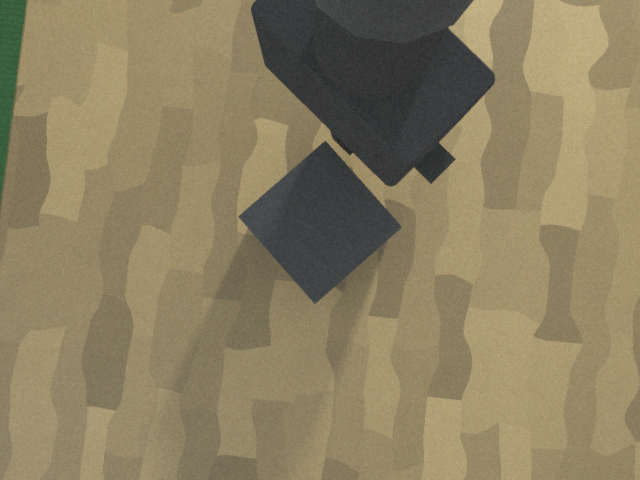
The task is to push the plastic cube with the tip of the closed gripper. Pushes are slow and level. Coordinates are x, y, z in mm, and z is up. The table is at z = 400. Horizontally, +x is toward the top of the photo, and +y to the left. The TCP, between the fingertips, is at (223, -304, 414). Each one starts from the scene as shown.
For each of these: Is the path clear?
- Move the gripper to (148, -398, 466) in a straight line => Yes
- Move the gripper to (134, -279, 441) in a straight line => No
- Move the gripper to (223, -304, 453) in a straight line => Yes
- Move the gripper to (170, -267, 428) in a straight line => No
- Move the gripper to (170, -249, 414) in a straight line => No
